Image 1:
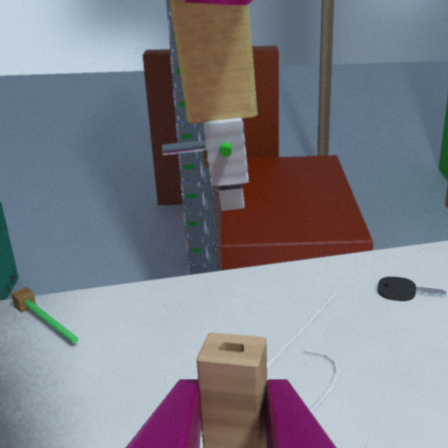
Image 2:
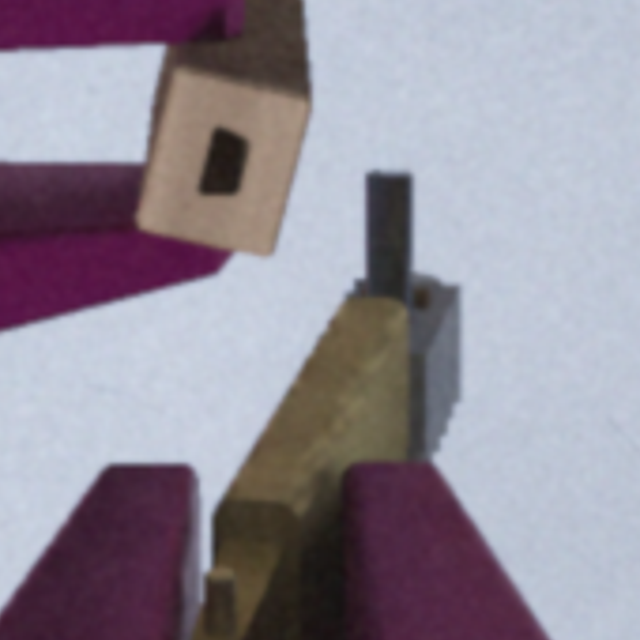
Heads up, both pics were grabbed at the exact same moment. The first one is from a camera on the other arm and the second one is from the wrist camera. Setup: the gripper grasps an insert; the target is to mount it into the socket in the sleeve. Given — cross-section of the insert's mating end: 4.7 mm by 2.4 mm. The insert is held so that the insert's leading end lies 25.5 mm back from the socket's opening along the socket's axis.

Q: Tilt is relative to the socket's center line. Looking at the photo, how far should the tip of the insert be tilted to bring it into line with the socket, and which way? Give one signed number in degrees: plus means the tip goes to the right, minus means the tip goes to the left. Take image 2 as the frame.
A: -12°
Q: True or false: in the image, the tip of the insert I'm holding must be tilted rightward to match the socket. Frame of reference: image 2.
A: False
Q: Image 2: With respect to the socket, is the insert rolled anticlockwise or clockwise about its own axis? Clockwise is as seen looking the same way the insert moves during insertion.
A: anticlockwise
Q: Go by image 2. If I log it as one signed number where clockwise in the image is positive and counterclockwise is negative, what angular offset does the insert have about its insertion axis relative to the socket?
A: -14°
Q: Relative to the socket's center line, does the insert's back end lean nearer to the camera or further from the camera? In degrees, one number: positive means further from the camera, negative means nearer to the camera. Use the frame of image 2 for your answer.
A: -5
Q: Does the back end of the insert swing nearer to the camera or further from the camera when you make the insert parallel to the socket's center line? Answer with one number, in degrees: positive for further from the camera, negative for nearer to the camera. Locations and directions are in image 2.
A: +5
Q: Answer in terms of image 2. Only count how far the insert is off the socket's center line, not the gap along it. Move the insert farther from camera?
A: No
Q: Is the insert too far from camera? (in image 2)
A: Yes
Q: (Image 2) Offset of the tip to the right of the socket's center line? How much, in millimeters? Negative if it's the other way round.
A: +12.5
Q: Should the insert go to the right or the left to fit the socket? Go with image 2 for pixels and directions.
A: It should go to the left.
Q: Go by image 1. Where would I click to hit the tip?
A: (232, 206)
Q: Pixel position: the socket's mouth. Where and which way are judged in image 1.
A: (232, 347)
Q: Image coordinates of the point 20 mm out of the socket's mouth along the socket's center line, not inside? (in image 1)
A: (228, 258)
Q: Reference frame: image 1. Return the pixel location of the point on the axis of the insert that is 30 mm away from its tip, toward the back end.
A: (216, 64)
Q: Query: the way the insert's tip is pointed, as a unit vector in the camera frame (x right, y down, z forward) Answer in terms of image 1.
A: [0.09, 0.81, 0.58]
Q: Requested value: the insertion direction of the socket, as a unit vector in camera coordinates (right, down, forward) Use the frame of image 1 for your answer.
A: [0.03, 0.92, 0.39]
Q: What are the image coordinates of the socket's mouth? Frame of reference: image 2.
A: (225, 164)
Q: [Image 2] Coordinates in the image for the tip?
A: (424, 306)
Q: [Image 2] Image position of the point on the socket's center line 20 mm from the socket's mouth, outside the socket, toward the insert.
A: (222, 257)
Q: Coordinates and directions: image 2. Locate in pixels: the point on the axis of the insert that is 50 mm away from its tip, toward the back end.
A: (263, 623)
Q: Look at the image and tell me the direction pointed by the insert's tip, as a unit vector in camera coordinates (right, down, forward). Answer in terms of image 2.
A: [0.17, -0.12, 0.98]
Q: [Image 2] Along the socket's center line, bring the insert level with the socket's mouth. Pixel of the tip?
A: (401, 181)
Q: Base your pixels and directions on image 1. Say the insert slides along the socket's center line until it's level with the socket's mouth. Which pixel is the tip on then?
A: (237, 314)
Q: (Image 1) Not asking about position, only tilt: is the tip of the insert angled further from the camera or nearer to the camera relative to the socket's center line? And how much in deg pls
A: further, 12°
